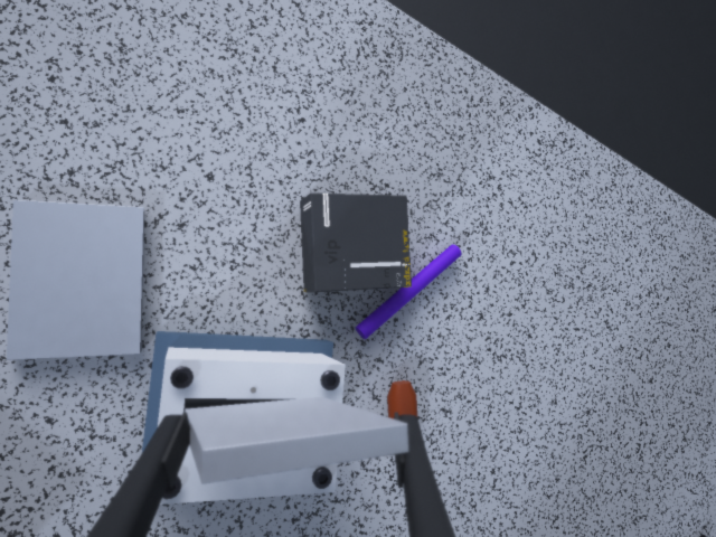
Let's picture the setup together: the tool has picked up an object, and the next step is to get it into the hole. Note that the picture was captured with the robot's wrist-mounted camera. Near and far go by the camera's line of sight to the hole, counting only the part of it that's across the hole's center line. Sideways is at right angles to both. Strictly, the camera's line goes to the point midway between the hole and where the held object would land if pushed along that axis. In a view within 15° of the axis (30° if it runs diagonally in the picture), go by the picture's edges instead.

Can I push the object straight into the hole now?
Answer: No. Tilt the object's tail end 5.6° left and 4.2° away from the camera, pivoting on its leading end. Turn it 4.7° clockwise, as seen from its tail end. Move the object 0.9 mm left and 1.2 mm away from the camera. Then push it straight in.

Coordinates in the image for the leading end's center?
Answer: (257, 412)

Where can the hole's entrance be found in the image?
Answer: (251, 408)

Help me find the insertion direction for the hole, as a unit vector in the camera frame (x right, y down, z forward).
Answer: [-0.35, 0.06, 0.94]

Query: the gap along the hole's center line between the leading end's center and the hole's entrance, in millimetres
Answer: 11.2 mm

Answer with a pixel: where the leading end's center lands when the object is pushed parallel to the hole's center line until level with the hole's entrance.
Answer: (252, 403)
